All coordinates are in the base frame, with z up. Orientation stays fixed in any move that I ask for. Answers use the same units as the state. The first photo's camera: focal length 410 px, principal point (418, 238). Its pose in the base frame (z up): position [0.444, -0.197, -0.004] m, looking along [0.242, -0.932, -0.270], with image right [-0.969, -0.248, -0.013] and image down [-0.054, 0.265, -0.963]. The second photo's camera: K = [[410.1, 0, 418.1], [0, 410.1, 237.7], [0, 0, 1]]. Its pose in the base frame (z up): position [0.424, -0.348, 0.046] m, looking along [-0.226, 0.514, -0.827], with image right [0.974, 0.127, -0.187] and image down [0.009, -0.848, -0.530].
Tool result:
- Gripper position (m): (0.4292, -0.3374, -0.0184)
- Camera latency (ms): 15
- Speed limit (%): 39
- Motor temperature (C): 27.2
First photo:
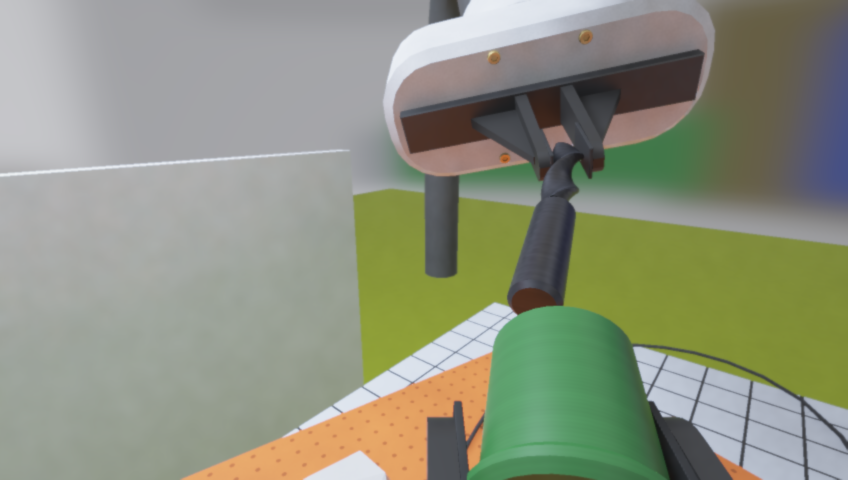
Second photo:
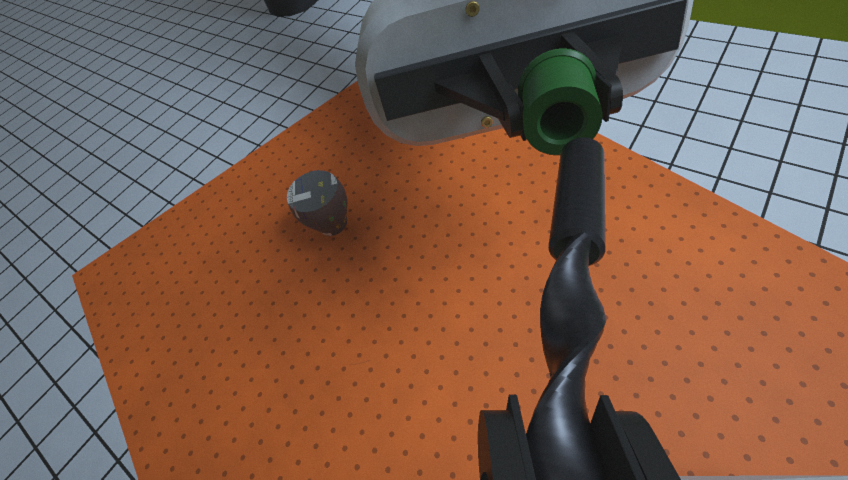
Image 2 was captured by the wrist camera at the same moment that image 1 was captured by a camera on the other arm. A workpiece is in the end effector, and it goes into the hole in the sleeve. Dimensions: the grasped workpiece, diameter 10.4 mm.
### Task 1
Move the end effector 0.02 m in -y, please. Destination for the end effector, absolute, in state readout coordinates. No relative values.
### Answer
(0.4292, -0.3574, -0.0184)
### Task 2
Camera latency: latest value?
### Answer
15 ms
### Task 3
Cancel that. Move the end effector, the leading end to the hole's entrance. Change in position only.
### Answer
(-0.0040, 0.0139, -0.0023)
